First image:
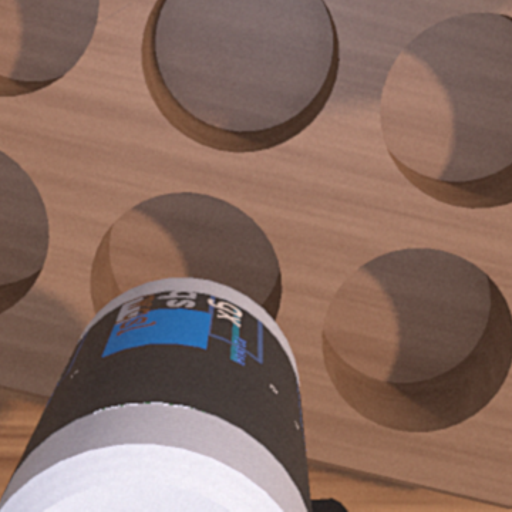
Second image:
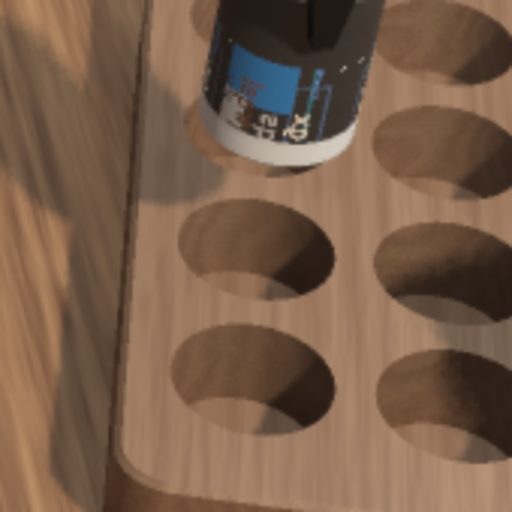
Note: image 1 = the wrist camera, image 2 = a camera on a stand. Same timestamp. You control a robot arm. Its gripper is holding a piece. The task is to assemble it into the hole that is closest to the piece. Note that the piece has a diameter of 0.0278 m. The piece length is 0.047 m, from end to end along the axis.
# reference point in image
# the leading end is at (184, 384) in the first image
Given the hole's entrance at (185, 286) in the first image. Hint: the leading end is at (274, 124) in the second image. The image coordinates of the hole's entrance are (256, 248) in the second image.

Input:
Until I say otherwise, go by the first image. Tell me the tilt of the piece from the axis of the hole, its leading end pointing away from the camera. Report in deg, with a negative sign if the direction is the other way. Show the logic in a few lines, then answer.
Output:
If it were straight, the piece would be seen about 24° from end-on
It's seen about 23° from end-on
Its tail end leans 24 - 23 = 1° towards the camera, so its leading end points away from the camera
Answer: 1

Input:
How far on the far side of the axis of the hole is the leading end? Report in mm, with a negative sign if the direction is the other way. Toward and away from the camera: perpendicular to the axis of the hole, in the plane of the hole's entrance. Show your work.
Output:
The first image: leading end at (184, 384), hole at (185, 286)
The second image: leading end at (274, 124), hole at (256, 248)
Let g be the gap along the axis, d the offset away from the first image's camera, and s the offset to the right in the first image
s ≈ 2.9 mm
In the first image it looks 11.3 mm out along the axis: 0.33 g + 0.94 d - 0.03 s = 11.3
In the second image it looks 22.4 mm out along the axis: 0.77 g - 0.06 d - 0.63 s = 22.4
Solving: g = 31.5 mm, d = 1.0 mm
Answer: 1.0
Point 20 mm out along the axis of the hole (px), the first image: (172, 334)
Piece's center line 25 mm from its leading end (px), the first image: (166, 485)
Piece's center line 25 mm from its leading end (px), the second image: (298, 14)
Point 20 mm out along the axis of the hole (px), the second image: (271, 165)
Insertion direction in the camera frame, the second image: [-0.01, 0.78, 0.62]
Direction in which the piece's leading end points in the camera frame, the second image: [-0.04, 0.77, 0.64]
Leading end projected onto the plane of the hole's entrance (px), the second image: (249, 257)
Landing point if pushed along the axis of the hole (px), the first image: (202, 297)

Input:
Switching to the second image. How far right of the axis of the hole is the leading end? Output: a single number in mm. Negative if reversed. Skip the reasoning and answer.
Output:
-0.9

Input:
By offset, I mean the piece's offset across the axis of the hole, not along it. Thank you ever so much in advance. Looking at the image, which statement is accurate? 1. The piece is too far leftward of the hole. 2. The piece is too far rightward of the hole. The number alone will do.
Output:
1
